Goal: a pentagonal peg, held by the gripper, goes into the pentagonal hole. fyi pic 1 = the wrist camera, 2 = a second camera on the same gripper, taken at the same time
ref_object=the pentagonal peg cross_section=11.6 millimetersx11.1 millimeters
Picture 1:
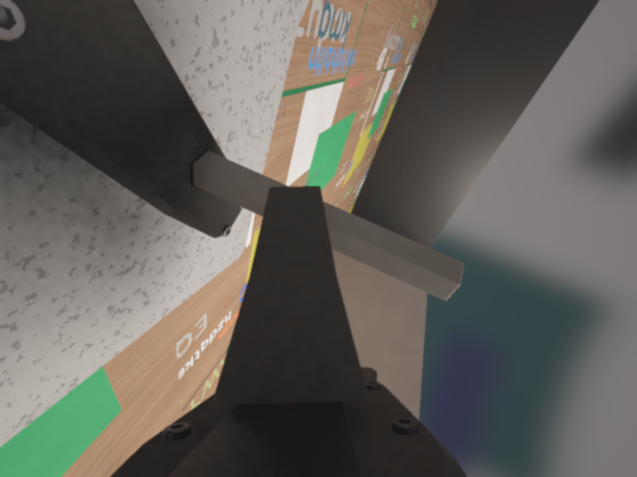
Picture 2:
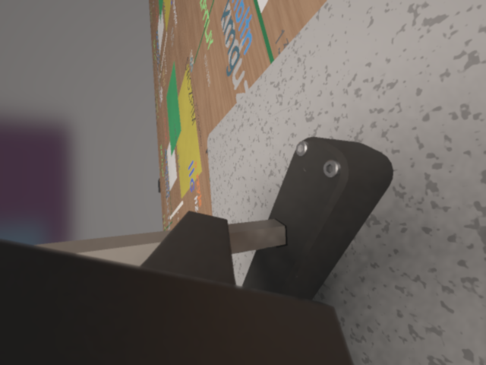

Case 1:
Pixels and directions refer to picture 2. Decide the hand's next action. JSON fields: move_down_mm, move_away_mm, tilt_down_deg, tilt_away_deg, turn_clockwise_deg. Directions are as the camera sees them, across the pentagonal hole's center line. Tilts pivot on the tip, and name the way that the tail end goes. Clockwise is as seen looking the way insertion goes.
{"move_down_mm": 0.3, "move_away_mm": -0.2, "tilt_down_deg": 0, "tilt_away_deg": 0, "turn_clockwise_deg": 0}
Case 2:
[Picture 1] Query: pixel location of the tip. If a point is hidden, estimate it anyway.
(203, 169)
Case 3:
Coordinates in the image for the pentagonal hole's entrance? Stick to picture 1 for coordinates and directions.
(202, 169)
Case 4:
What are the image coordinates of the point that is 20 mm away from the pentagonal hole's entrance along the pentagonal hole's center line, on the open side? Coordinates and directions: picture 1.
(257, 194)
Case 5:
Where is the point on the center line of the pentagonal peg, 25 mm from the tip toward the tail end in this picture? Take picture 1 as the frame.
(273, 200)
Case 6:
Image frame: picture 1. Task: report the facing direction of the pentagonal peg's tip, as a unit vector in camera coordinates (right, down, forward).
[-0.90, -0.41, 0.12]
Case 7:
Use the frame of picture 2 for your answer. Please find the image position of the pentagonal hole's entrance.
(278, 233)
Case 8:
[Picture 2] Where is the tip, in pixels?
(278, 233)
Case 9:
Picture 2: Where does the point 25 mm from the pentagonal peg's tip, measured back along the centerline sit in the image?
(223, 241)
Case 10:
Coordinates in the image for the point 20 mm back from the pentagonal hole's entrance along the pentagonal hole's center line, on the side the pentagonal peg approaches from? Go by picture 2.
(236, 240)
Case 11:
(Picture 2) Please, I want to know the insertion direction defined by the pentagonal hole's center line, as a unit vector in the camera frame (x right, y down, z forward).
[0.88, -0.01, 0.47]
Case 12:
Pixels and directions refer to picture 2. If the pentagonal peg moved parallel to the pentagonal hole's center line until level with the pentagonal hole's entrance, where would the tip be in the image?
(278, 233)
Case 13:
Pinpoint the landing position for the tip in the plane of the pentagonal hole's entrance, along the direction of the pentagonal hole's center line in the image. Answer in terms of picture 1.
(203, 168)
